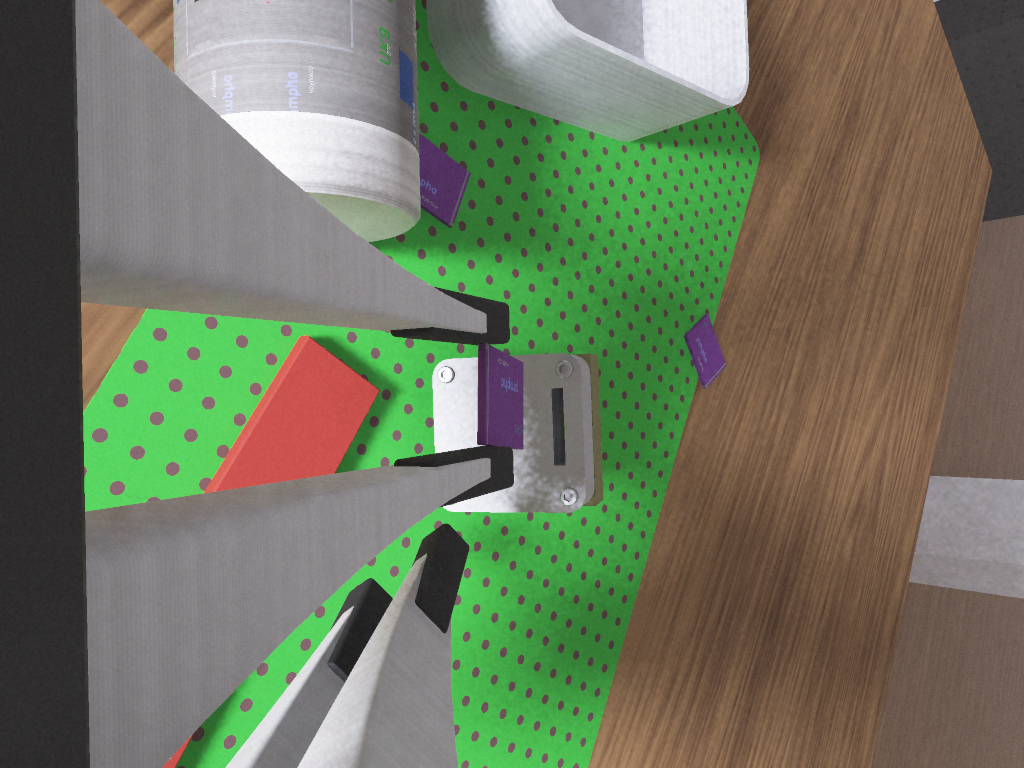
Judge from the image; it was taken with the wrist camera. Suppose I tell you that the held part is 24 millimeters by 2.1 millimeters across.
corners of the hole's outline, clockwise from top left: (551, 388), (562, 387), (565, 465), (554, 465)
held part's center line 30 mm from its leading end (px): (484, 394)
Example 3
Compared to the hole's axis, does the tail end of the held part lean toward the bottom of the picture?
no
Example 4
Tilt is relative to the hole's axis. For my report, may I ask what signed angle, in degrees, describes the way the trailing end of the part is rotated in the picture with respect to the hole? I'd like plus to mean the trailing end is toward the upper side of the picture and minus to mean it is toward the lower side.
+7°
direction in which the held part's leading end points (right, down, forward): [0.29, 0.12, 0.95]
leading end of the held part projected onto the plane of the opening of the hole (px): (556, 402)
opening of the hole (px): (558, 426)
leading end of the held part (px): (519, 405)
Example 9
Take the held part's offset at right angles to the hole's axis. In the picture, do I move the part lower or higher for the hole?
Move it lower in the picture.
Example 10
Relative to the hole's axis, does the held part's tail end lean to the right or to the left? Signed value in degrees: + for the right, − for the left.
-1
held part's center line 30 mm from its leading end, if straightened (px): (485, 408)
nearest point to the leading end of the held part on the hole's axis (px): (521, 434)
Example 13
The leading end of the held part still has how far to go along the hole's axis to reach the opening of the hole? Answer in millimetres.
Hard to tell from nearly end-on: about 30 to 56 mm. A look from the side would settle it.
